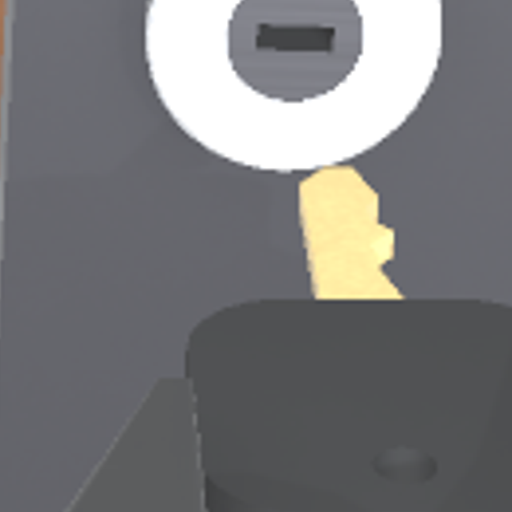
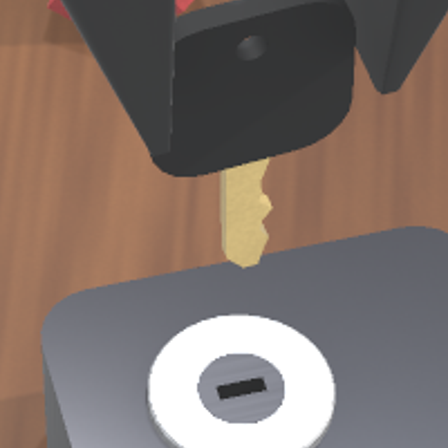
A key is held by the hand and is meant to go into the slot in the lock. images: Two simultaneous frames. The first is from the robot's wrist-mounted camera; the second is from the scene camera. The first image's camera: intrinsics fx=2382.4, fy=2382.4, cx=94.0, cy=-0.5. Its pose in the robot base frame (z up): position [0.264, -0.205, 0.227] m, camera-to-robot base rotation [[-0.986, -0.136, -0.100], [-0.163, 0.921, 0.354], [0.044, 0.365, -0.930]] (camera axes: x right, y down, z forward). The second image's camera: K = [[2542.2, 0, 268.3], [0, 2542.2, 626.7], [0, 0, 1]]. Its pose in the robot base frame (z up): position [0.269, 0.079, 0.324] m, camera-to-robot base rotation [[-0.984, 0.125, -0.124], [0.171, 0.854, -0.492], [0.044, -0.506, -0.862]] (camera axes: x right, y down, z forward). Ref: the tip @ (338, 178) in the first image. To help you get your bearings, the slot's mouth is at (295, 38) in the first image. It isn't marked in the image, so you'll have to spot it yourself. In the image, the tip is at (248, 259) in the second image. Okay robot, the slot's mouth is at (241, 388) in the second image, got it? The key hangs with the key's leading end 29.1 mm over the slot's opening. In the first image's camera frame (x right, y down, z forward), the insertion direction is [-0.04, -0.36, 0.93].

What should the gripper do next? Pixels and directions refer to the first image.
Swing the key's tail end 3° to the right, pivoting on its tip. Turn it 3° clockwise, as seen from its tail end. Then push it straight in.
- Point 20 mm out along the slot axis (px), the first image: (324, 130)
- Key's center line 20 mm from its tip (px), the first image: (365, 305)
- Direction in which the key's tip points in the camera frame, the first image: [0.00, -0.38, 0.93]
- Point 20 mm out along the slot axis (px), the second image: (246, 301)
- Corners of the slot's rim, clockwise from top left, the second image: (215, 386), (262, 376), (267, 390), (220, 400)
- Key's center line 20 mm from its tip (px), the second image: (247, 162)
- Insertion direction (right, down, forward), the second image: [-0.04, 0.51, 0.86]
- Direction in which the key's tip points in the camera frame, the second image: [-0.01, 0.48, 0.88]
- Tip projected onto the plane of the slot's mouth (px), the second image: (240, 388)
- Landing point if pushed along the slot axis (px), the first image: (293, 38)

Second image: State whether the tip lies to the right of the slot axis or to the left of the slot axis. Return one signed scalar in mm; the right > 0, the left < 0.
-0.1
